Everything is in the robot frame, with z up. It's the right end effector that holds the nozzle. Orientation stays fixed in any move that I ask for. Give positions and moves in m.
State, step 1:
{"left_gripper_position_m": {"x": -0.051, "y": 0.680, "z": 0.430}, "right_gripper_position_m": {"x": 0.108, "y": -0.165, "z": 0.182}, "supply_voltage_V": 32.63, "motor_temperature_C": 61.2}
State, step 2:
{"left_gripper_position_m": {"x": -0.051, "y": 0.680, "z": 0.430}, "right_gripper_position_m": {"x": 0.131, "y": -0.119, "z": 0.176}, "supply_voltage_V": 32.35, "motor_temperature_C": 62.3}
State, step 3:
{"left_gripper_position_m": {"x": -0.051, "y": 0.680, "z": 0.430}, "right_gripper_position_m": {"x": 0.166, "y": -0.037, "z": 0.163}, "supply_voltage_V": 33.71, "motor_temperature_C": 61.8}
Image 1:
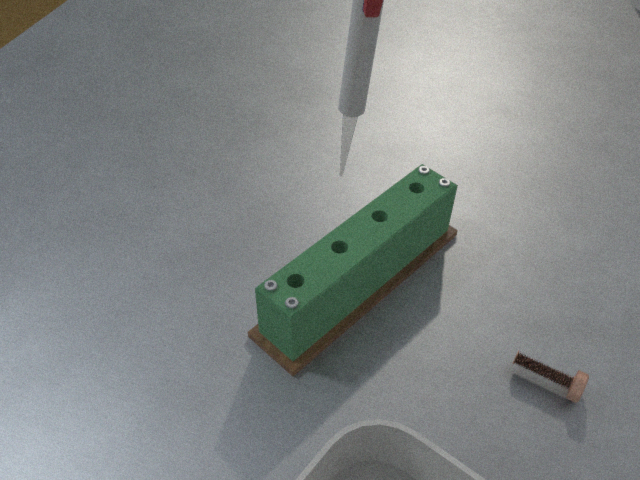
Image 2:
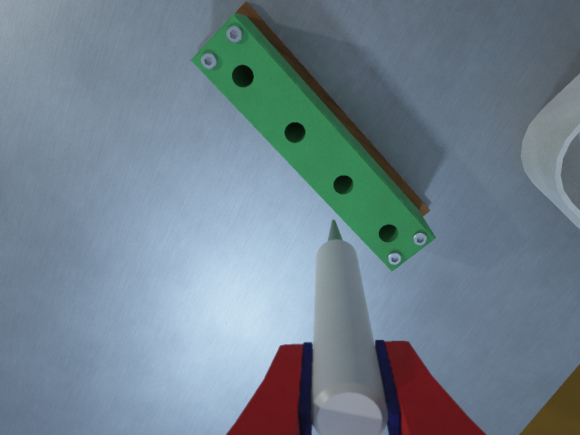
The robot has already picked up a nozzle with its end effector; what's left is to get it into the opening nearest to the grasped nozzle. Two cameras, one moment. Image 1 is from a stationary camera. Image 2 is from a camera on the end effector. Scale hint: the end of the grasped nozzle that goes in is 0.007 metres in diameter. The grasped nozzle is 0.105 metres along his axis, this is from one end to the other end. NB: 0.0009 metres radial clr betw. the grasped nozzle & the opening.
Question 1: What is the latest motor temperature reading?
61.8 C
